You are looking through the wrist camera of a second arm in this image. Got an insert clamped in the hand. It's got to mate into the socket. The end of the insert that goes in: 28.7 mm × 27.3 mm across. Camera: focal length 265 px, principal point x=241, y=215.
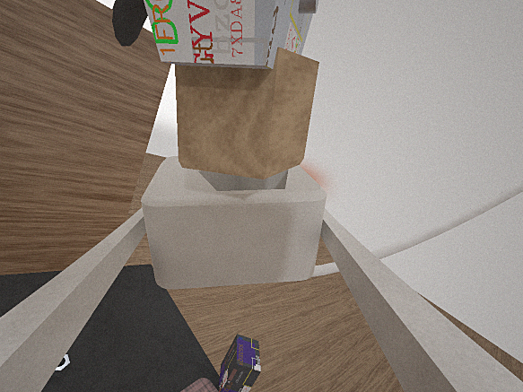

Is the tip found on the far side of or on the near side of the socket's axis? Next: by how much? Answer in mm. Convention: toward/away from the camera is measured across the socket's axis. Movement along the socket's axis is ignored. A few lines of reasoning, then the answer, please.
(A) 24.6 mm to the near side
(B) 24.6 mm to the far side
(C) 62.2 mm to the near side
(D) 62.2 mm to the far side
Tip at x=238, y=161, socket at x=245, y=174
Gap along the axis ≈ 11.6 mm
Pushed straight in, it lands at x=238, y=206
Its miss has a component of 30.8 px to the near side
Scale that way ≈ 1.25 px/mm
Offset = 30.8 / 1.25 = 24.6 mm
Answer: A

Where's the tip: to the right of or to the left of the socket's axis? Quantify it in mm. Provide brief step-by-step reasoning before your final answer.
Tip at x=238, y=161, socket at x=245, y=174
Gap along the axis ≈ 11.6 mm
Pushed straight in, it lands at x=238, y=206
Its miss has a component of 6.6 px left
Scale that way ≈ 3.4 px/mm
Offset = 6.6 / 3.4 = 1.9 mm
Answer: Left, 1.9 mm

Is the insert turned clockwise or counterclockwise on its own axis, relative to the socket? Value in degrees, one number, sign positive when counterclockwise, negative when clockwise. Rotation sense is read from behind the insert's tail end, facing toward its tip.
-23
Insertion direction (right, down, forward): [-0.01, 0.89, 0.46]
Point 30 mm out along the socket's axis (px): x=247, y=73
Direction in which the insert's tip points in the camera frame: [-0.06, 0.91, 0.42]
